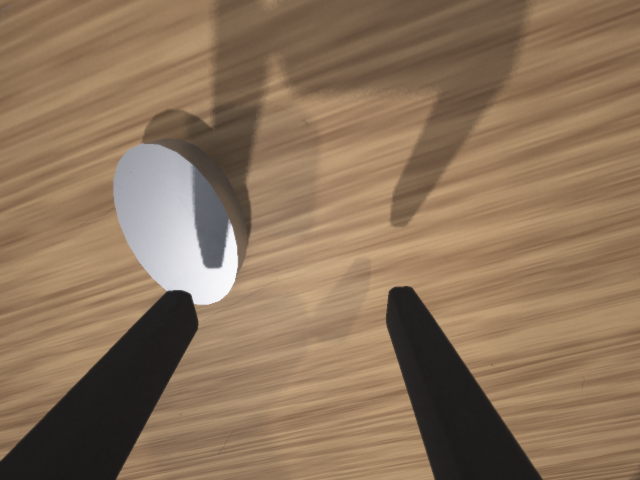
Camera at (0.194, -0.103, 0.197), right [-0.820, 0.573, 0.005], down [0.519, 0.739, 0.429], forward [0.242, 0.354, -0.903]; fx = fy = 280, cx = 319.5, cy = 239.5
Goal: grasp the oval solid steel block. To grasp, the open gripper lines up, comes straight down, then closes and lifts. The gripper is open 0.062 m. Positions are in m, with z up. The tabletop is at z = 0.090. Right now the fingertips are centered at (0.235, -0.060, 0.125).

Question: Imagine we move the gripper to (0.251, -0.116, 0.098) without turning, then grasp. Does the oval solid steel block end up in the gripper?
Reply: Yes.

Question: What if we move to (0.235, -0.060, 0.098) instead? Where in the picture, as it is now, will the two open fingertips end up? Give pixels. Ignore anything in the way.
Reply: (221, 265) and (372, 263)

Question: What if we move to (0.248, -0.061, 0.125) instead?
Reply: (163, 324) and (349, 321)

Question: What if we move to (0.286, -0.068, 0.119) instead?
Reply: (89, 346) and (253, 343)
